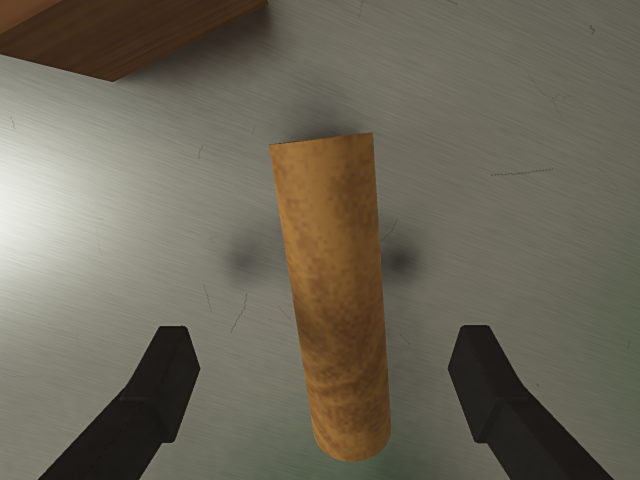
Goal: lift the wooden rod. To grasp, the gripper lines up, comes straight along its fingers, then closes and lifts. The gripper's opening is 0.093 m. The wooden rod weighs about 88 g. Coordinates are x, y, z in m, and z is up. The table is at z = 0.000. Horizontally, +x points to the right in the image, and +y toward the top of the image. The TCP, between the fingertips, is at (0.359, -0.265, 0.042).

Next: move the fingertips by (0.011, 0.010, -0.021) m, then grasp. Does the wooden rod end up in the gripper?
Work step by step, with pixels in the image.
Open fingertips: (236, 296) and (462, 295)
Their height above the table: 0.021 m
Way in: clear.
The fingers overlap it by 0.020 m from their tips.
Width at the pads: 0.037 m
Once gripped, the pads press on it about 10° from head-on.
Weight: about 88 g
Center of mass: (338, 302)
The pads can hold that.
Answer: Yes
